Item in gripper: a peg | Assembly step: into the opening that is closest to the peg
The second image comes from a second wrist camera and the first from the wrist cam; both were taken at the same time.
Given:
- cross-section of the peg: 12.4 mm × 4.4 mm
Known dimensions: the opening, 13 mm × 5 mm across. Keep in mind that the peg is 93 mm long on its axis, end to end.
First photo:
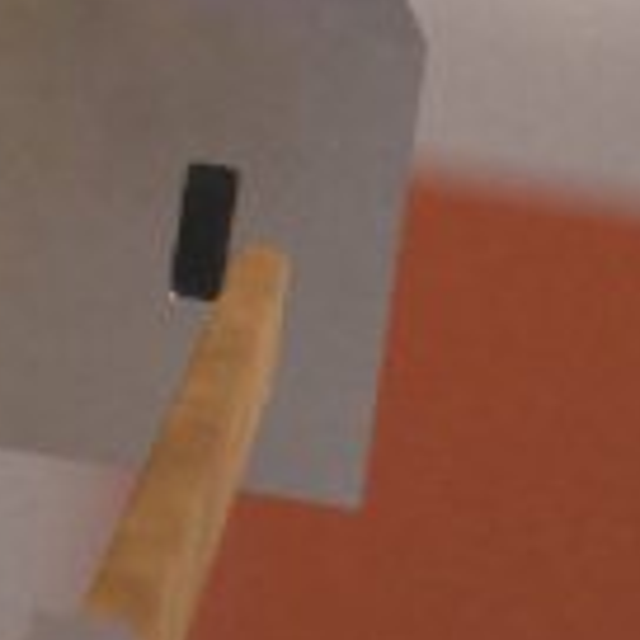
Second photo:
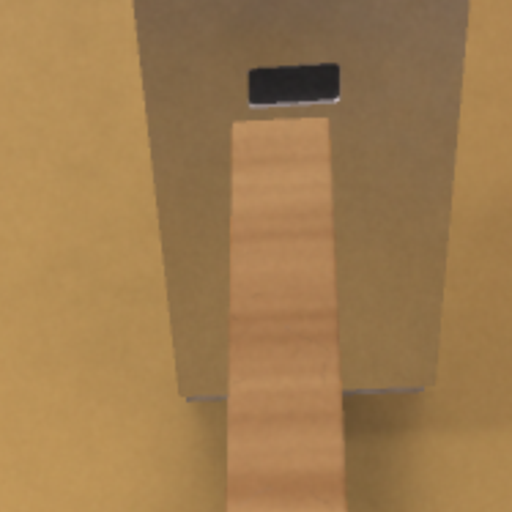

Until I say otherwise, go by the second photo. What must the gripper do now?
Swing the peg's tail end 12 deg nearer to the camera, pivoting on its tip. Shift the peg 1.9 mm to the right and 3.6 mm further from the camera. Then push it straight in.
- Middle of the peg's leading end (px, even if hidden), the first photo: (255, 317)
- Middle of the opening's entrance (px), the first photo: (204, 233)
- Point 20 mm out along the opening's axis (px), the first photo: (211, 329)
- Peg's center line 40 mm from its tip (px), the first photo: (162, 559)
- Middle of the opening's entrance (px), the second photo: (293, 85)
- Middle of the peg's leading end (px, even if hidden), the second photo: (280, 131)
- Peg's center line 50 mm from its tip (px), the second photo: (285, 445)
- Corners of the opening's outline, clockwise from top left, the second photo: (246, 70), (339, 64), (339, 100), (248, 106)
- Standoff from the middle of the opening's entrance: 20.6 mm
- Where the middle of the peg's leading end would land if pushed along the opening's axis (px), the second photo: (279, 61)
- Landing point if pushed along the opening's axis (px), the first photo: (243, 220)
